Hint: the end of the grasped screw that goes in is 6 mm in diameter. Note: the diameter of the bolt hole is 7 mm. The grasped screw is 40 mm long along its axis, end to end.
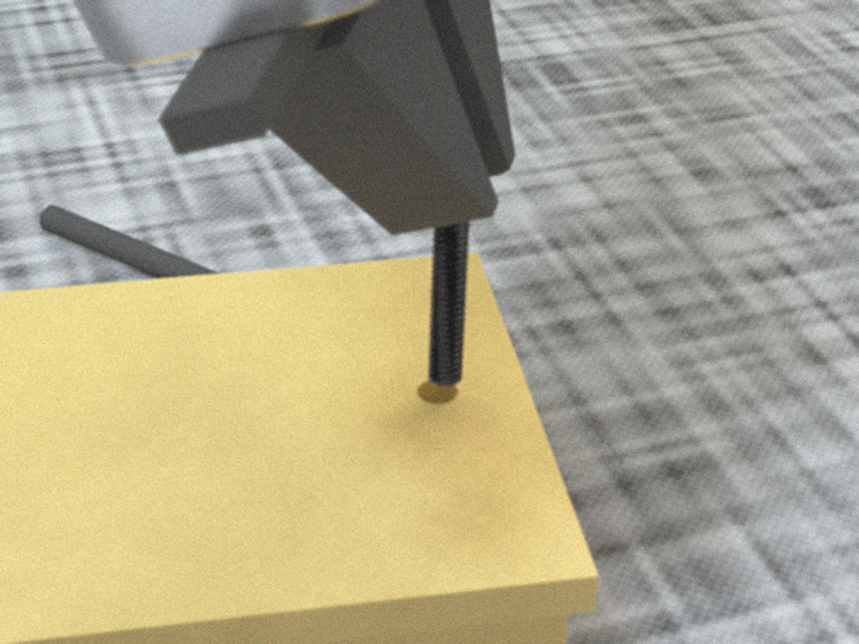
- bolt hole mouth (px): (437, 391)
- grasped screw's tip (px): (444, 378)
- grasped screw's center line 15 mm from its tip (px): (448, 298)
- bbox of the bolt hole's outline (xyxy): [416, 379, 458, 404]
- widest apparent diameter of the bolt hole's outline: 42 px
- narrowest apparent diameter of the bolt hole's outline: 25 px
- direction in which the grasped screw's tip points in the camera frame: [-0.04, 0.87, 0.49]
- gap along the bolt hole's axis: 2.5 mm
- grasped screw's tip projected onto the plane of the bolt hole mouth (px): (444, 390)
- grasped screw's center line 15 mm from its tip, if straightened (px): (446, 302)

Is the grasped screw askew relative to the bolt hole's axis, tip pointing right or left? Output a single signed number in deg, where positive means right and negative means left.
-1

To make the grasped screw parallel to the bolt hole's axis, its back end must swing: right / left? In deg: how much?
left, 1 degree

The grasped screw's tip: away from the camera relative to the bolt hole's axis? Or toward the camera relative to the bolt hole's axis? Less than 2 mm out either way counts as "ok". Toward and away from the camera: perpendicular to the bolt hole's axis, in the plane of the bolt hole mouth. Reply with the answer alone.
ok

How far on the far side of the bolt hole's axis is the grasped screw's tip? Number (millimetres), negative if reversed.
0.4

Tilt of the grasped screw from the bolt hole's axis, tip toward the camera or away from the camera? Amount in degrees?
toward, 5 degrees
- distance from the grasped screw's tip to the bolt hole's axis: 1.3 mm
